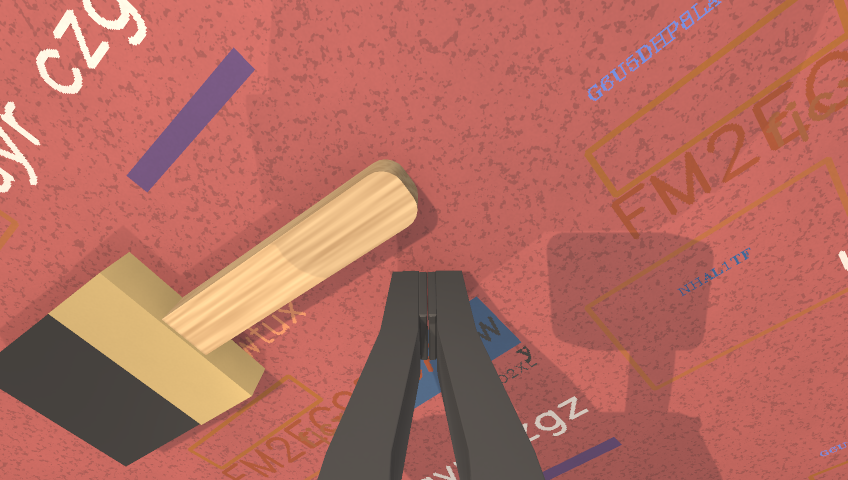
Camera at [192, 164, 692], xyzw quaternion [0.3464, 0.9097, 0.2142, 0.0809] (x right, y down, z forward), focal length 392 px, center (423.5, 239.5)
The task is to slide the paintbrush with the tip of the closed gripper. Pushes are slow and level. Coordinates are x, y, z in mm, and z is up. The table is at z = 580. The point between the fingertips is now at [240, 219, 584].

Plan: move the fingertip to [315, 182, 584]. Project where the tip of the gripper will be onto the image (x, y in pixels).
[198, 345]

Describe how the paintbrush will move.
It slides along with almost no turn.
